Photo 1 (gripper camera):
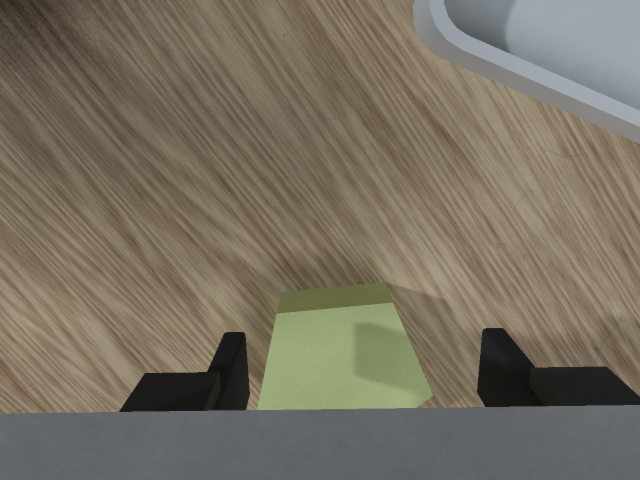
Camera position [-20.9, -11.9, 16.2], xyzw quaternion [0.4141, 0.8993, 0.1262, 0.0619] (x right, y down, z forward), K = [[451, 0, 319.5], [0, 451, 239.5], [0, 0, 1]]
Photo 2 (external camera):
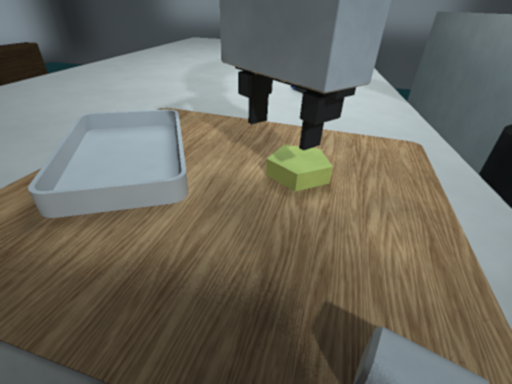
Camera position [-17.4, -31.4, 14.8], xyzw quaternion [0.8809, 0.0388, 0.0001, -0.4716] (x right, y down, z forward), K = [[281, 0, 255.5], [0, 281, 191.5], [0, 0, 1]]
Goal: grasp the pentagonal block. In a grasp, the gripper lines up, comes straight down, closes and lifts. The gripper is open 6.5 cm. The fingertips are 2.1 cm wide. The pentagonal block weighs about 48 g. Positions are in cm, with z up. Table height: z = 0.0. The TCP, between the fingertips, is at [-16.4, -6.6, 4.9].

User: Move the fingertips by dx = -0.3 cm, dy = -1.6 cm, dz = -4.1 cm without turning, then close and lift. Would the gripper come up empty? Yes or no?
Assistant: Yes

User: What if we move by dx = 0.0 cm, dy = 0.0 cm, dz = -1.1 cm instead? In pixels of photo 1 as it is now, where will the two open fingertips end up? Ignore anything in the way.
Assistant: [254, 343] and [468, 340]

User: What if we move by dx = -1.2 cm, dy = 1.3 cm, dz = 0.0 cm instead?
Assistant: [311, 363] and [543, 360]

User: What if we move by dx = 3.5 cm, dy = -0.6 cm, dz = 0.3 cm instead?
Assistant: [155, 439] and [380, 436]

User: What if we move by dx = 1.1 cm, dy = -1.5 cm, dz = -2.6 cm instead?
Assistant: [205, 318] and [398, 315]

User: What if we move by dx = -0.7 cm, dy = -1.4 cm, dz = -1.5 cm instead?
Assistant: [235, 296] and [448, 292]

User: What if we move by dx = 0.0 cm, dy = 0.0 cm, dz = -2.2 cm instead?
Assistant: [258, 328] and [457, 325]
